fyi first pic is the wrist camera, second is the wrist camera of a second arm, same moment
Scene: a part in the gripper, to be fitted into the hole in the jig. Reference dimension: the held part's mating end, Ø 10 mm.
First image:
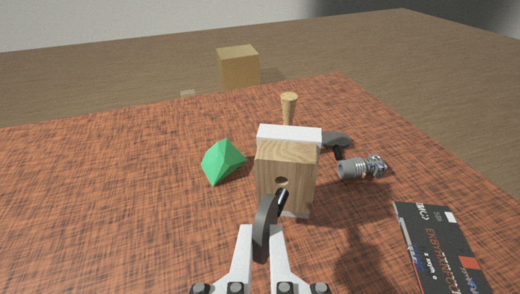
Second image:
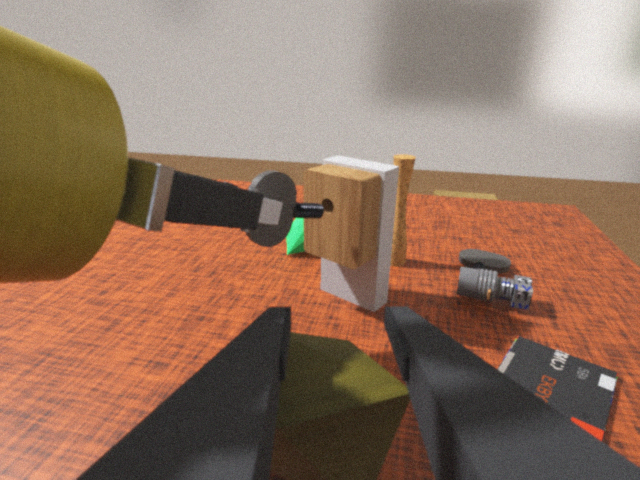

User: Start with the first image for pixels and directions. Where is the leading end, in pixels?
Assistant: (282, 192)

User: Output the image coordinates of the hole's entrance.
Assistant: (281, 180)

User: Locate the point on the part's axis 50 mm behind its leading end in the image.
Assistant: (258, 244)

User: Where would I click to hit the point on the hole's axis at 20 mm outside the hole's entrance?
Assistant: (278, 202)

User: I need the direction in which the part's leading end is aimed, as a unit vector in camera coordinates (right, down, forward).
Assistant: [0.34, -0.42, 0.84]

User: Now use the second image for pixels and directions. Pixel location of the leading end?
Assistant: (319, 211)

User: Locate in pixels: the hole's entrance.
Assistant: (327, 206)

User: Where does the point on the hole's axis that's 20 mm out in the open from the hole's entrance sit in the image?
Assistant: (307, 213)

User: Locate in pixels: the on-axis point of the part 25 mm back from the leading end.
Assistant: (288, 209)

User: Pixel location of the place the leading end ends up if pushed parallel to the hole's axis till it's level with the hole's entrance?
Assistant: (329, 206)

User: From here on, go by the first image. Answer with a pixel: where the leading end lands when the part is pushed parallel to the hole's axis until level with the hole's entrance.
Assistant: (284, 181)

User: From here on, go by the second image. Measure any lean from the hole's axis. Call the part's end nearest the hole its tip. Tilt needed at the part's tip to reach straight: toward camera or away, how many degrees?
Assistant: Away, 3.0°

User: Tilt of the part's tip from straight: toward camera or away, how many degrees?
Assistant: Toward, 3.0°

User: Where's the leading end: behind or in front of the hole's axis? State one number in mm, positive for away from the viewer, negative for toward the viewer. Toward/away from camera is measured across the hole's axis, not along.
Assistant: -1.7

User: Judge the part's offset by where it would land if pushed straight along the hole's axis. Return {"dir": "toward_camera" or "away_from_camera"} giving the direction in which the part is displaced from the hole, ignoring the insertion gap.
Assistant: {"dir": "toward_camera"}

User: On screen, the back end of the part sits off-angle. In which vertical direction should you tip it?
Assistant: Down

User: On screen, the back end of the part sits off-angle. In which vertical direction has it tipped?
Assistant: Up
